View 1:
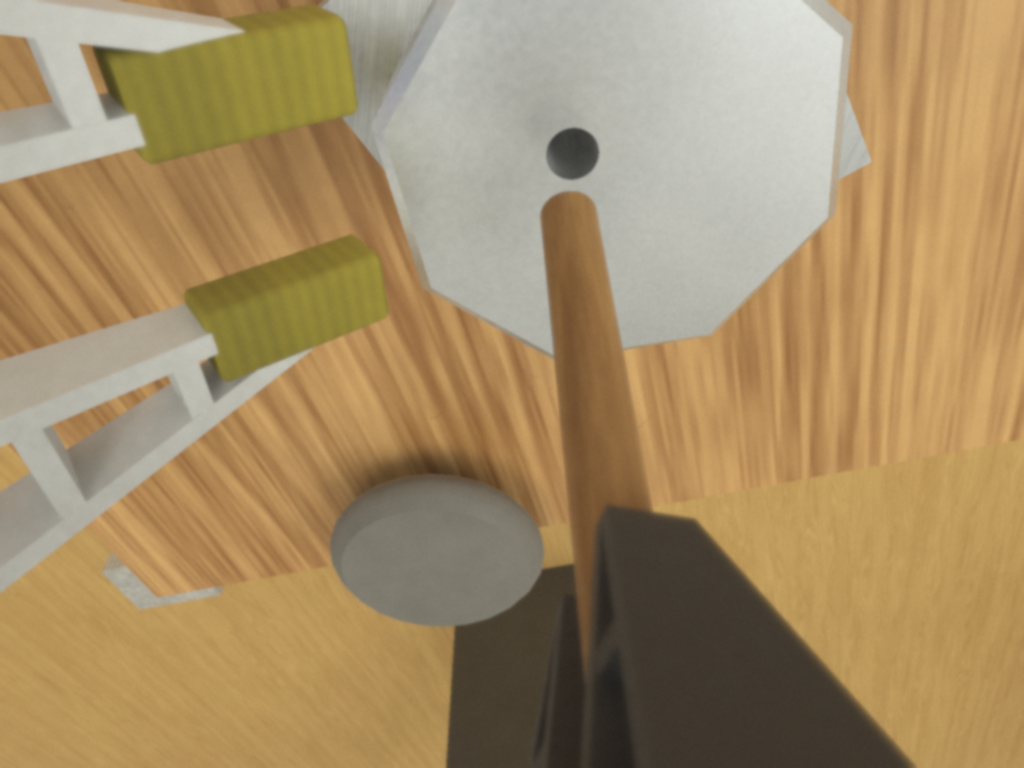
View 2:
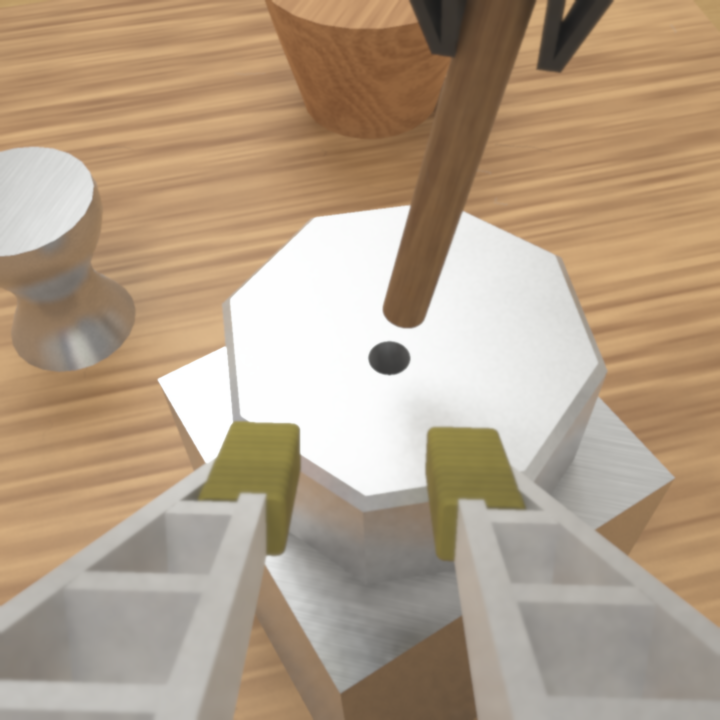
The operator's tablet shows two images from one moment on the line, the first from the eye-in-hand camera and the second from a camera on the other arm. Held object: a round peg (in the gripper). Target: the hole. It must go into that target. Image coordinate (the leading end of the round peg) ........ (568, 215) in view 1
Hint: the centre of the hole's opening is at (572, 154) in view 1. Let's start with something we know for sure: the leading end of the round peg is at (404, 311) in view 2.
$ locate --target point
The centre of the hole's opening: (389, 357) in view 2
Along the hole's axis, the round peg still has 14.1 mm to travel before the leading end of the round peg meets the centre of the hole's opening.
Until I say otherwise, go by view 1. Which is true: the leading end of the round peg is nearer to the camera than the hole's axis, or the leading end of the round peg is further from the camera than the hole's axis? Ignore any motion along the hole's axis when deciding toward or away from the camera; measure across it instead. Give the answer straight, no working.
Further
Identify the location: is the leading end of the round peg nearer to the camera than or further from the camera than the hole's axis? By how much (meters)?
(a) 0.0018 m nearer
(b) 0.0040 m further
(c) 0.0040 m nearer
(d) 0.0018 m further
d
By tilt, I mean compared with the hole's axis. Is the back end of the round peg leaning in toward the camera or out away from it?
away
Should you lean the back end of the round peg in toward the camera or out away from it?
toward
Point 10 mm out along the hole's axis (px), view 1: (578, 184)
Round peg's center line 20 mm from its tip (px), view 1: (585, 332)
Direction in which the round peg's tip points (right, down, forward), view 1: [-0.03, -0.75, 0.66]
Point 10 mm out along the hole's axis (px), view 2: (389, 320)
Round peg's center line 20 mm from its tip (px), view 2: (434, 214)
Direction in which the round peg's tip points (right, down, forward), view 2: [-0.16, 0.59, 0.79]
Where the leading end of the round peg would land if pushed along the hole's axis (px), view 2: (402, 365)
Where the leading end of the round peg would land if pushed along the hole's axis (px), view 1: (561, 170)
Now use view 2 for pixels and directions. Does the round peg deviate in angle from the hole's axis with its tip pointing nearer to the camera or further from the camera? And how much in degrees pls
Nearer, 1.4°
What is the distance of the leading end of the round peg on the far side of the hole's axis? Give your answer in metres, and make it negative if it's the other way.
-0.0015
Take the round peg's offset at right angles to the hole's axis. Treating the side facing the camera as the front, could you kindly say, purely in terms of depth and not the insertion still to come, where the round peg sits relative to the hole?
In front of it
